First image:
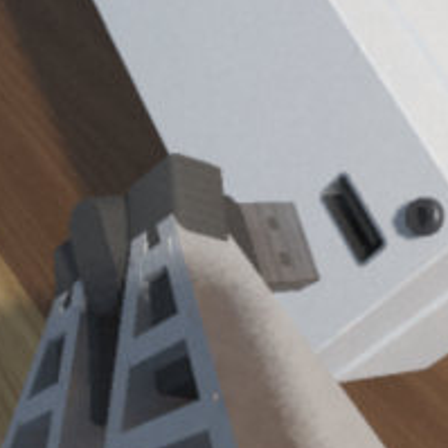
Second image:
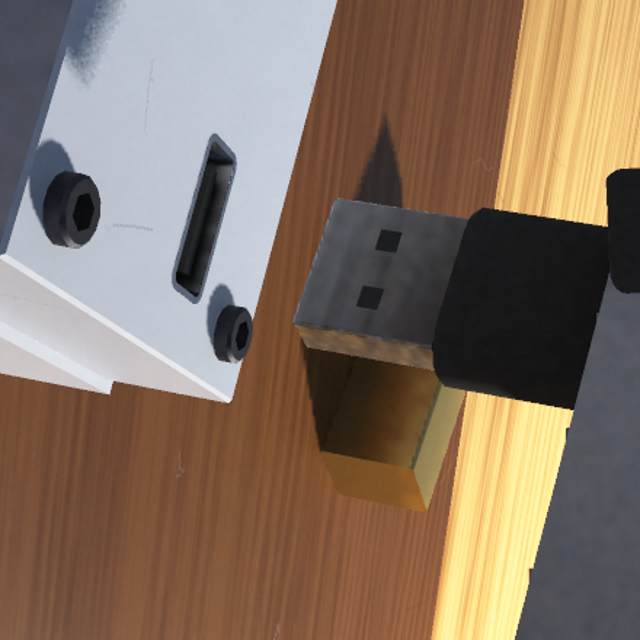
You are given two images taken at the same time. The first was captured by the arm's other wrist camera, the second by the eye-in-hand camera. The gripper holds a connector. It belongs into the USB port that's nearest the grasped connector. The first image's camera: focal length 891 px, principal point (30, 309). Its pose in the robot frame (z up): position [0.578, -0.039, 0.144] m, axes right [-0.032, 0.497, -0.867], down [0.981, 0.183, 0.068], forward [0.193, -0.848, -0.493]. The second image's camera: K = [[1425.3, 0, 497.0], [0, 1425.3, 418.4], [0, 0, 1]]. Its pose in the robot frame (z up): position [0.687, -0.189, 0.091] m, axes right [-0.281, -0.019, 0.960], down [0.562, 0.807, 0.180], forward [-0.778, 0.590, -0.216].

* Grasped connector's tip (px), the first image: (297, 246)
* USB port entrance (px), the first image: (352, 219)
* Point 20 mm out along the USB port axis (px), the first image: (251, 221)
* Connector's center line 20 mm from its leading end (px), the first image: (186, 251)
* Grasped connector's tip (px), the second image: (319, 271)
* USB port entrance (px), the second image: (205, 219)
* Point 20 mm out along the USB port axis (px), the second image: (426, 255)
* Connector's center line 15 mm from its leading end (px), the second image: (494, 301)
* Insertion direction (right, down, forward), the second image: [-0.96, -0.18, 0.22]
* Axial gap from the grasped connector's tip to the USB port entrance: 11.9 mm
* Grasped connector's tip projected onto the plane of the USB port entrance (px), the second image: (187, 249)
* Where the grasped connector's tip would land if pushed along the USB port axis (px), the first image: (355, 243)

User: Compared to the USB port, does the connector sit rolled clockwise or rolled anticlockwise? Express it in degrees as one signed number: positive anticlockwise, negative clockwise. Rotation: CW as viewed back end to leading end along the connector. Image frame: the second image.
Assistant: -11

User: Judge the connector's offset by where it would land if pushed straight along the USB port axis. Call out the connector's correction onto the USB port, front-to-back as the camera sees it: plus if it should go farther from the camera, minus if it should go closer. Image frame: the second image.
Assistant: +2.4 mm

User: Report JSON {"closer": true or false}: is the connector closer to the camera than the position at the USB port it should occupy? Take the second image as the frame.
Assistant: {"closer": true}

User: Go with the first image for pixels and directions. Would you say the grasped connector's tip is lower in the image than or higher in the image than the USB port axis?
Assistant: Lower

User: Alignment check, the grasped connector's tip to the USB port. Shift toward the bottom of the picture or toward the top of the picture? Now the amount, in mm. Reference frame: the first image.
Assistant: Up, 3.6 mm
